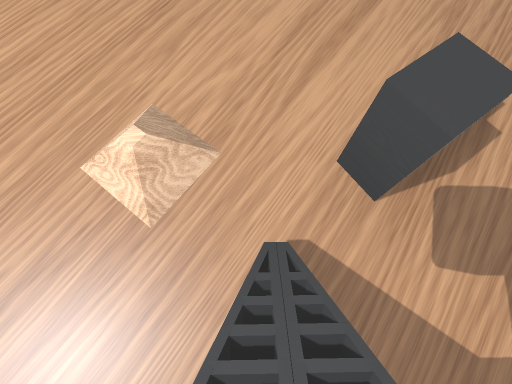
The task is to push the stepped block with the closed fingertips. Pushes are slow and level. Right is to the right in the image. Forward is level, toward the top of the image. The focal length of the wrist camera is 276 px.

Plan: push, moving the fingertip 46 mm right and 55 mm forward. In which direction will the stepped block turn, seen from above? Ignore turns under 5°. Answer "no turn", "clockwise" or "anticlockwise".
clockwise

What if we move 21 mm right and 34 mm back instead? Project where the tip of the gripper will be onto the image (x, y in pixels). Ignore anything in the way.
[329, 339]

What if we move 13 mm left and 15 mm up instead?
[245, 248]

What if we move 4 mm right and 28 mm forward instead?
[282, 195]

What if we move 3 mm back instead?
[275, 261]
